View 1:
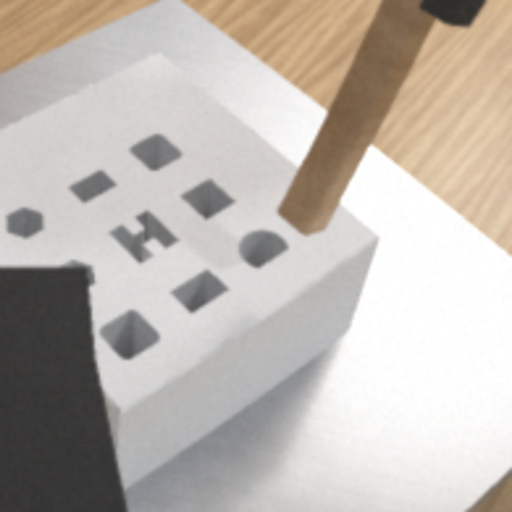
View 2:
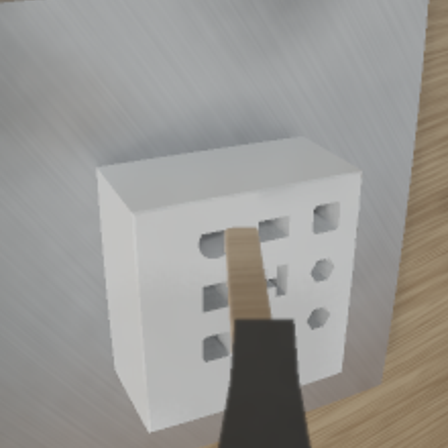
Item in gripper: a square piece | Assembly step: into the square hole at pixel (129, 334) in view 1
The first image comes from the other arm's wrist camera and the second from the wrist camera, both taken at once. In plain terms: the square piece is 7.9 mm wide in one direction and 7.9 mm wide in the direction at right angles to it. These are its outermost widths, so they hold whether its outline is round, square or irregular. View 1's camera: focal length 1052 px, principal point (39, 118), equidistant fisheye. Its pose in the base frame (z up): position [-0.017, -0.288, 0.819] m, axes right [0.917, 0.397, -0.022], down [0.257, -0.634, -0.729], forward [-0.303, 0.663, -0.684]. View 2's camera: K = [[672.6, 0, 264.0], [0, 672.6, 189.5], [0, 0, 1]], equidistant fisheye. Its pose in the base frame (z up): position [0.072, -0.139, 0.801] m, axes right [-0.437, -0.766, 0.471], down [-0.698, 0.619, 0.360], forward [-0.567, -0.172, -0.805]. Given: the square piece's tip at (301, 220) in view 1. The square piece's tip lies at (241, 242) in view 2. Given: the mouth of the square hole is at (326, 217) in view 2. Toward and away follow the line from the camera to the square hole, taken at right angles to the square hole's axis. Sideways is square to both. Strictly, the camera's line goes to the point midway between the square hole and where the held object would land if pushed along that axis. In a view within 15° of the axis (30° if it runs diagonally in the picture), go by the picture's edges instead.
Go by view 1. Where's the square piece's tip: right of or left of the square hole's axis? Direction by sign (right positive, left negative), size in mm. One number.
28.0

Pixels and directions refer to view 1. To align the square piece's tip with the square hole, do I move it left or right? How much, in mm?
left, 28.0 mm

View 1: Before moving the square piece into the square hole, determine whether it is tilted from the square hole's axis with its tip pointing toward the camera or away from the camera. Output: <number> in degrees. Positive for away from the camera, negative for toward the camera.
-18.1

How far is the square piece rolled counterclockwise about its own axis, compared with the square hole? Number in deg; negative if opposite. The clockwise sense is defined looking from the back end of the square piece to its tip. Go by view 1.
2.0

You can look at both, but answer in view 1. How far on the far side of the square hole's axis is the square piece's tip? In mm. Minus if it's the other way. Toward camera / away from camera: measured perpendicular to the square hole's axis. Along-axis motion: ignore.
21.3

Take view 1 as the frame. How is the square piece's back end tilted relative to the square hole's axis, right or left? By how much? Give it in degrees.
right, 15.3°

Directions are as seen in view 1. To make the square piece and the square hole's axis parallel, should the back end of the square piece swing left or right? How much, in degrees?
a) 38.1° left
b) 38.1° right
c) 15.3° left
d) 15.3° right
c
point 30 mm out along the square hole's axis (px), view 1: (137, 229)
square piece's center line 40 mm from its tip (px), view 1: (396, 35)
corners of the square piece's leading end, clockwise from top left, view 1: (274, 211), (297, 204), (327, 229), (304, 237)
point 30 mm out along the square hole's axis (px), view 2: (390, 264)
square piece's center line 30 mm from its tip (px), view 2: (249, 311)
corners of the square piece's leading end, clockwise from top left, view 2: (224, 227), (258, 226), (258, 255), (225, 257)
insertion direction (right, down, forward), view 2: [-0.47, -0.36, 0.81]
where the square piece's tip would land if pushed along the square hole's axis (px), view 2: (215, 217)
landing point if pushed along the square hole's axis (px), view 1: (288, 270)

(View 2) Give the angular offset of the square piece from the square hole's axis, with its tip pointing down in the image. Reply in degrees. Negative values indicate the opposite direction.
-16.0
